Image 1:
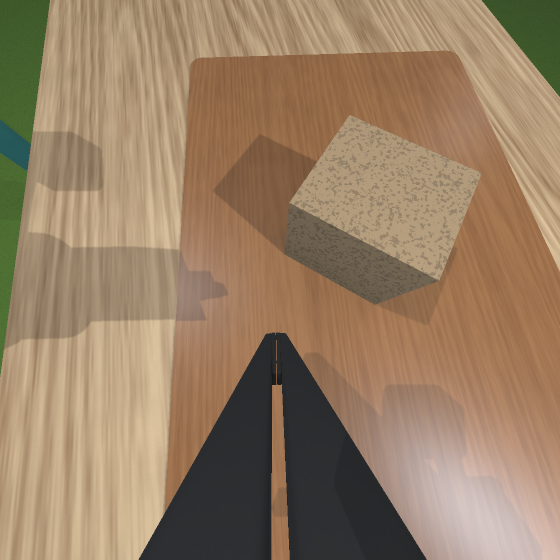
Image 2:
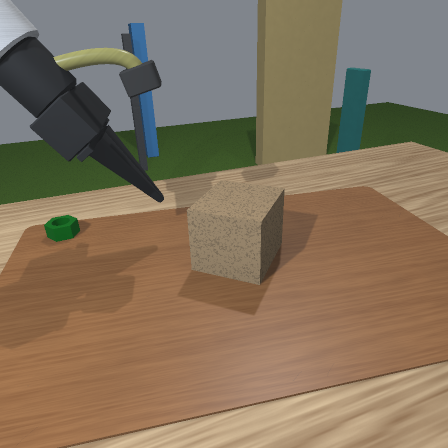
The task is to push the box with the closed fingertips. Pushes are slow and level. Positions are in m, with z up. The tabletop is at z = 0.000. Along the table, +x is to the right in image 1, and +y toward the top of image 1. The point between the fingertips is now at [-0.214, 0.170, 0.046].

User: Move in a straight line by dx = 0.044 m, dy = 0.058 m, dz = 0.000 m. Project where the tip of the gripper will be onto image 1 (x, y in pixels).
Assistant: [351, 236]

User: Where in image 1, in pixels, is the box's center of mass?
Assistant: [363, 221]

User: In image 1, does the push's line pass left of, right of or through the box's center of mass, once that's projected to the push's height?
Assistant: Through it

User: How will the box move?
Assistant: It slides along with almost no turn.
